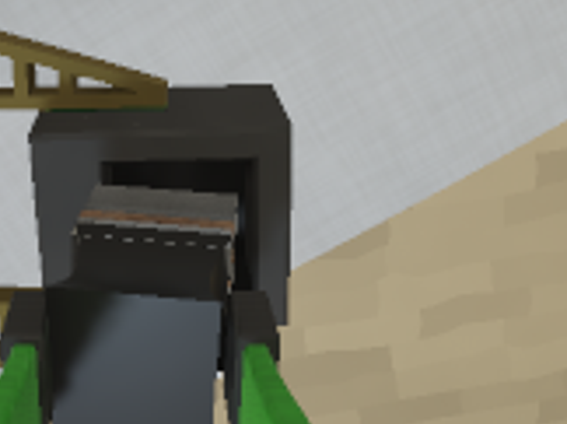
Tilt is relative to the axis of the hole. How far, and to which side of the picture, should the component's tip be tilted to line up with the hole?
8° to the left
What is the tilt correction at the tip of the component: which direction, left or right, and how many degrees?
Left, 8°
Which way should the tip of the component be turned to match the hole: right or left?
Left
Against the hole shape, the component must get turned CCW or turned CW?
CCW
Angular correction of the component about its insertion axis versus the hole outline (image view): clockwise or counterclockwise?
counterclockwise
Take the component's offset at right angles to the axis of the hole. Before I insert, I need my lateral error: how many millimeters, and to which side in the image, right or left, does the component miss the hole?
3.6 mm, left
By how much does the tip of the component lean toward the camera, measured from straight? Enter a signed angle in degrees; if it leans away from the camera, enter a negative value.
4°
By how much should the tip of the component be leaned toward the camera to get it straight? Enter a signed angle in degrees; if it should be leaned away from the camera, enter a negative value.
-4°
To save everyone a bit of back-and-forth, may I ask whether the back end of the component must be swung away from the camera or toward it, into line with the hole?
Toward
